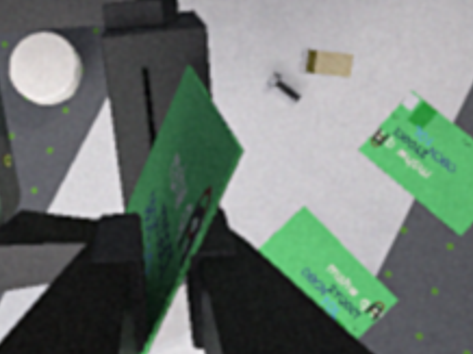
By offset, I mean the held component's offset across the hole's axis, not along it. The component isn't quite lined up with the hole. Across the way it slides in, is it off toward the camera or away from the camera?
toward

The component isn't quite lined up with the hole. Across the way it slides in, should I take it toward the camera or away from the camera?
away

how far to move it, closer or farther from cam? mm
farther, 3.3 mm

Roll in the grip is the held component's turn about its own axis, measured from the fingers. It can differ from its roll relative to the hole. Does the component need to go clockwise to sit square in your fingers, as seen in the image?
No

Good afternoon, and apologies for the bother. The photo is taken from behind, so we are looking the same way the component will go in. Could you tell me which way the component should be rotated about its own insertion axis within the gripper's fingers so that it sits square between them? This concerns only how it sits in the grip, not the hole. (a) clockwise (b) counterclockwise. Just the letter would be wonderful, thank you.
b

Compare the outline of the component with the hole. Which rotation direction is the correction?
Counterclockwise

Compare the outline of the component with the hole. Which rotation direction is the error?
Clockwise
